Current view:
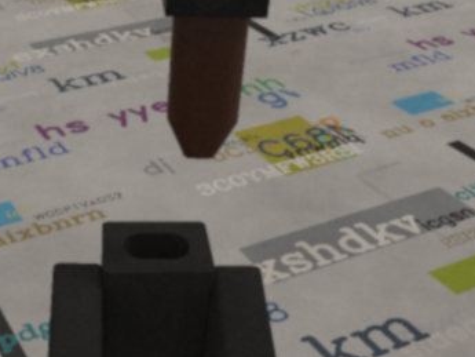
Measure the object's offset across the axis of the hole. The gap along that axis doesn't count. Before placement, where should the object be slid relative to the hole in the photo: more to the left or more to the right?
It should be slid more to the left.
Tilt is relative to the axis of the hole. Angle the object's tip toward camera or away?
away
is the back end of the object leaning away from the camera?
yes
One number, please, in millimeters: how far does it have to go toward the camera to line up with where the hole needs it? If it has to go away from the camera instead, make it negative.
+1.2 mm
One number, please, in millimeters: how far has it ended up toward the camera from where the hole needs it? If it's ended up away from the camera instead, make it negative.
-1.2 mm
